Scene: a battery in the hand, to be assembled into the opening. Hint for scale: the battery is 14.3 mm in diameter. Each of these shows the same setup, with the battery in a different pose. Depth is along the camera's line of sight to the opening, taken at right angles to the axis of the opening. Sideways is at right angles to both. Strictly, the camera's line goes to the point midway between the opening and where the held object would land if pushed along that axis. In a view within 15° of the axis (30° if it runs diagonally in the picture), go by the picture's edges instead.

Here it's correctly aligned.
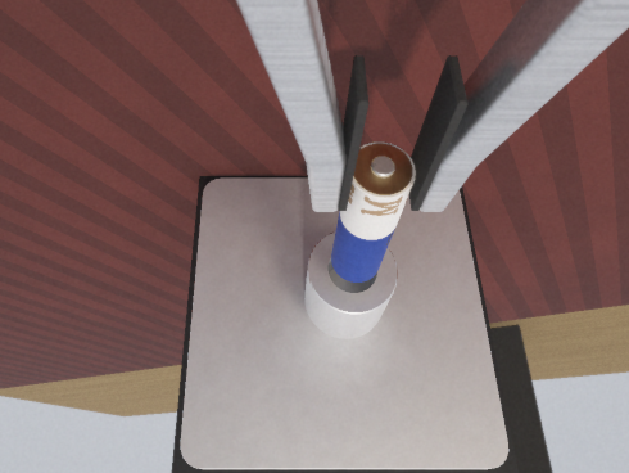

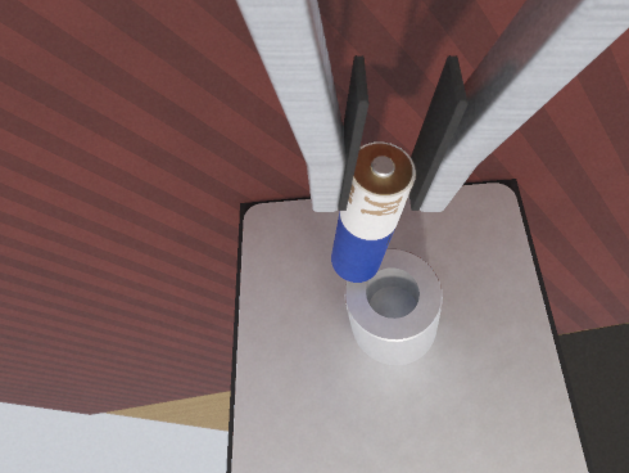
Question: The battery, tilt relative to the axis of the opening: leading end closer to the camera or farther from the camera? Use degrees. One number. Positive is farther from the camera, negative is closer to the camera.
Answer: 1
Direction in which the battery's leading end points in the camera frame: [0.00, 0.51, 0.86]

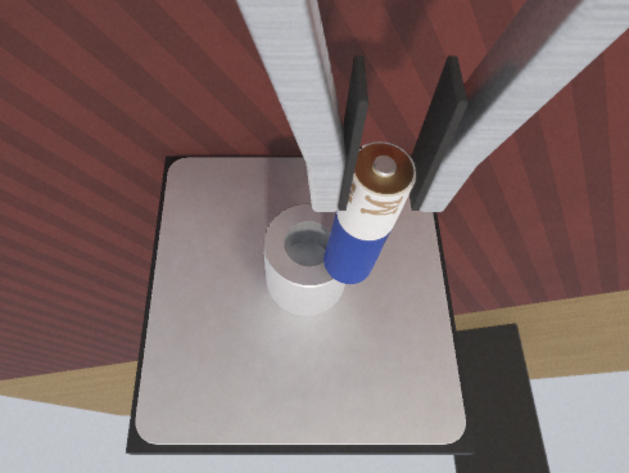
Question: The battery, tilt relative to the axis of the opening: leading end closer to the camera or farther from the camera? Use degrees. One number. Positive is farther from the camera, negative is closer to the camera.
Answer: -1
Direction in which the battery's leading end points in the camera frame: [-0.05, 0.52, 0.85]

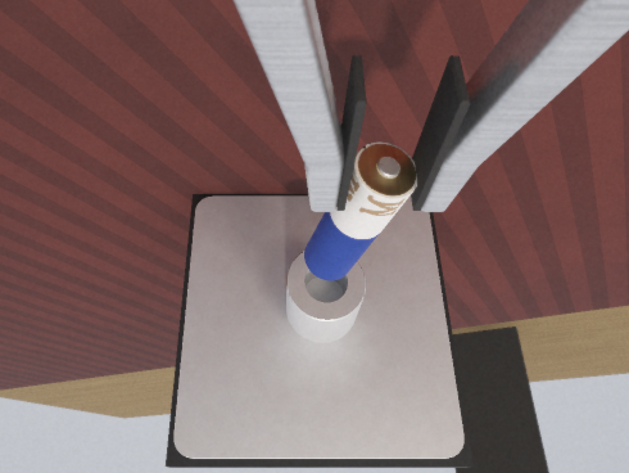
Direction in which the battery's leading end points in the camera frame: [-0.18, 0.50, 0.85]

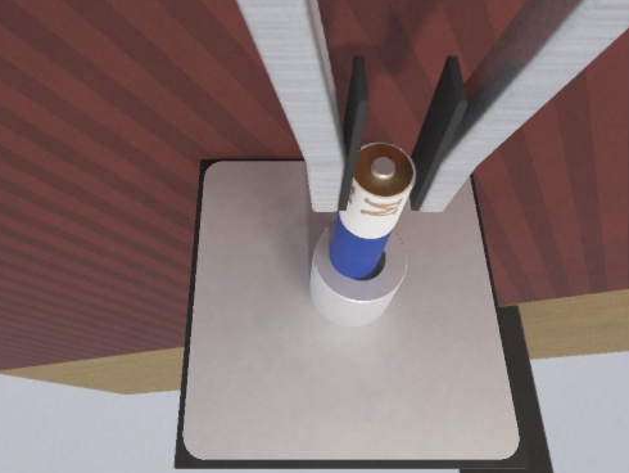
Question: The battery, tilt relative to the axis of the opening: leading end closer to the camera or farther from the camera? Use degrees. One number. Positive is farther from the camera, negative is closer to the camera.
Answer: 0
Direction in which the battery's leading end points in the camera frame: [-0.01, 0.48, 0.88]

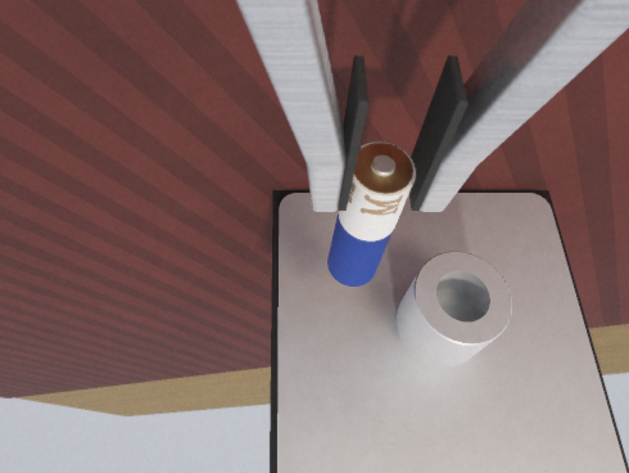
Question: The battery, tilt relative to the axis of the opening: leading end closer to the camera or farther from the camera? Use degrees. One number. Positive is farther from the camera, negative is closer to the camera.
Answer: -2
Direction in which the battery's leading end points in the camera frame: [-0.03, 0.54, 0.84]

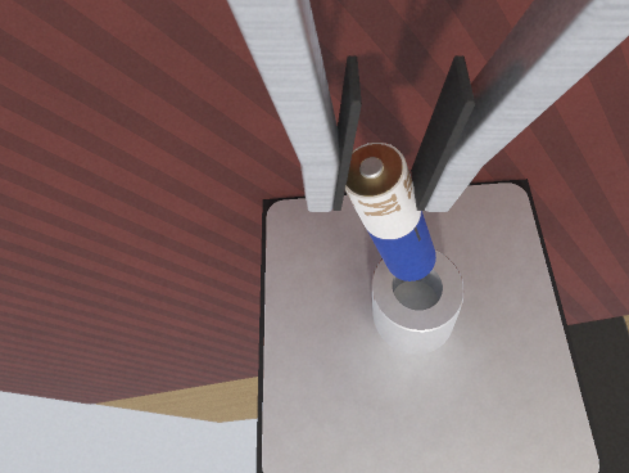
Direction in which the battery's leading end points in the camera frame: [0.35, 0.49, 0.80]
